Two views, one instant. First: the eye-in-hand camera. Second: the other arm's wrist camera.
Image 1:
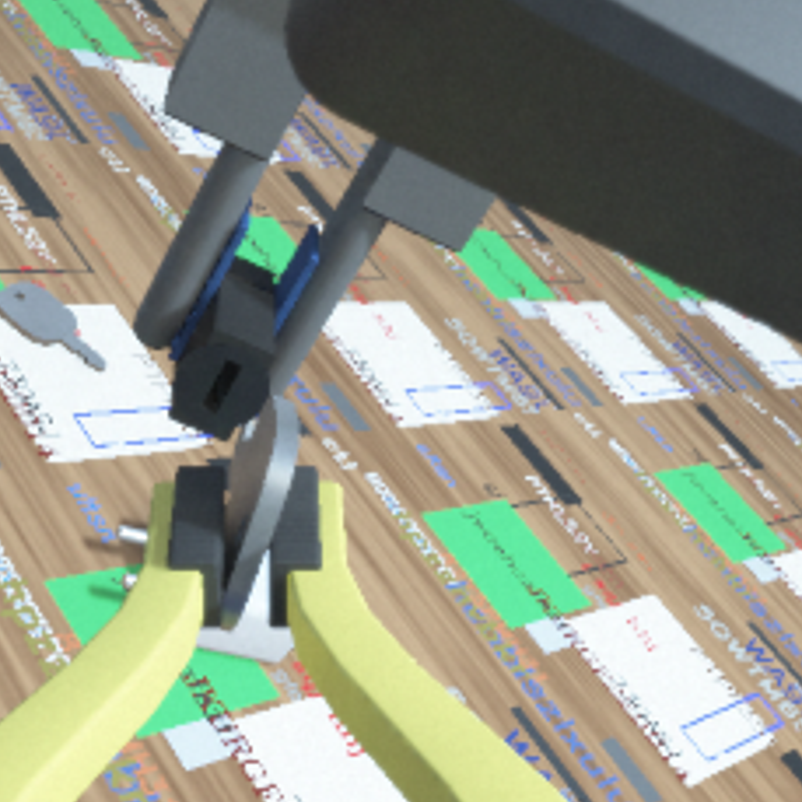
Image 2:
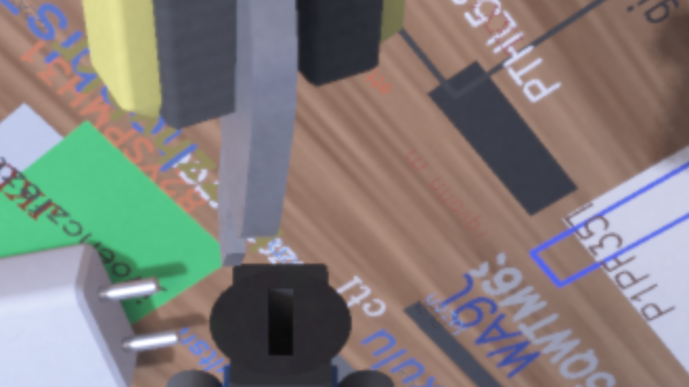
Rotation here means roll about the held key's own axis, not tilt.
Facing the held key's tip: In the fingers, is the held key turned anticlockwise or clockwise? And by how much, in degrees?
19 degrees anticlockwise
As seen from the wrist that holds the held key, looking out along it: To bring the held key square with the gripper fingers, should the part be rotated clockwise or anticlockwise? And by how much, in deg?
19 degrees anticlockwise
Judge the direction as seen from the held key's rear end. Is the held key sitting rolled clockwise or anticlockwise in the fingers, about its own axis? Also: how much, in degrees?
19 degrees clockwise
